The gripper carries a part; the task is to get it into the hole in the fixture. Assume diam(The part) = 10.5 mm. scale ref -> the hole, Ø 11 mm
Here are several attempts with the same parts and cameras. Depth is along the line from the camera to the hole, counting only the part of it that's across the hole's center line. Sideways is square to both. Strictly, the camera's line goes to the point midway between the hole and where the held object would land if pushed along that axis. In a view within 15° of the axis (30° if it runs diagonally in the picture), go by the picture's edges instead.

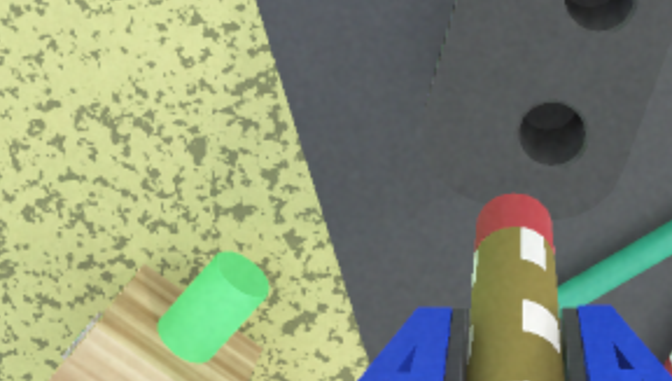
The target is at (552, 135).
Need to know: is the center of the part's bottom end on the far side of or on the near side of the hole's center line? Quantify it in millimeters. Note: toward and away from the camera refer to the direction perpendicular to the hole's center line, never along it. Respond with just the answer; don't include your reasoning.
far side, 3.0 mm

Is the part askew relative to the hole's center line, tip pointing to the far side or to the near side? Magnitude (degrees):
near side, 3°

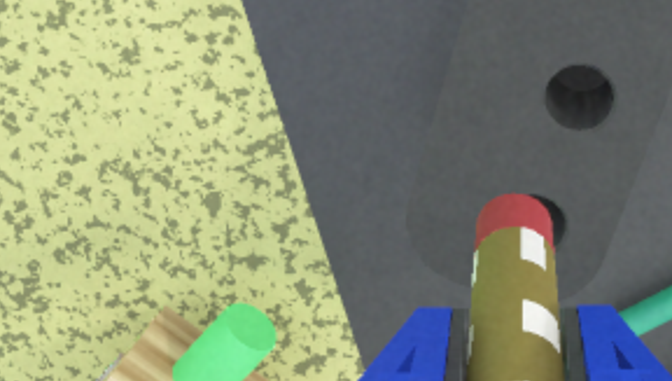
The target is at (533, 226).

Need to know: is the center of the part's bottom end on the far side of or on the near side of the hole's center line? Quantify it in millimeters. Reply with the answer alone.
near side, 13.5 mm

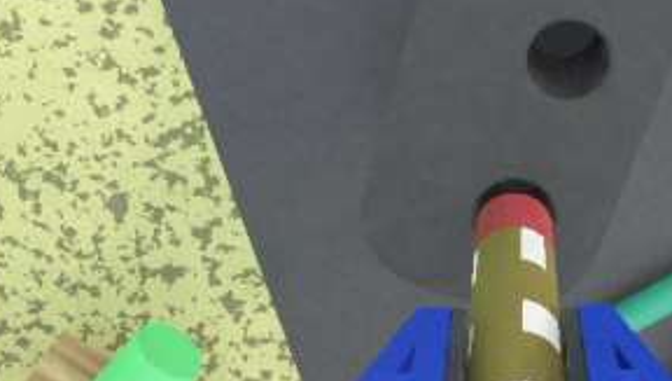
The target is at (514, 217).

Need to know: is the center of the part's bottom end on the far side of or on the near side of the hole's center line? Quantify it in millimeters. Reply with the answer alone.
0.0 mm

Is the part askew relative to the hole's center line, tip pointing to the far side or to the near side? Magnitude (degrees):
0°

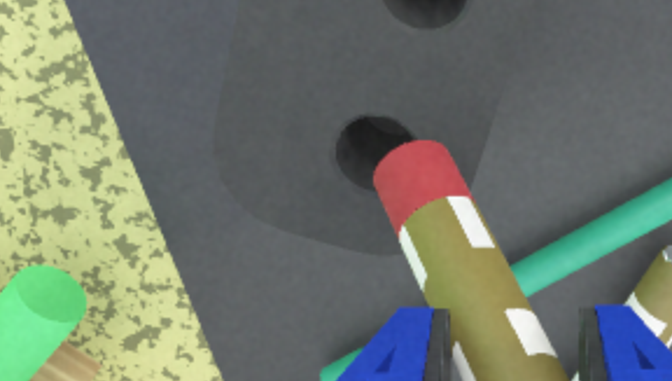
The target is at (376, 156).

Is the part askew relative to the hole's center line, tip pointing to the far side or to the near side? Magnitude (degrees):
near side, 13°
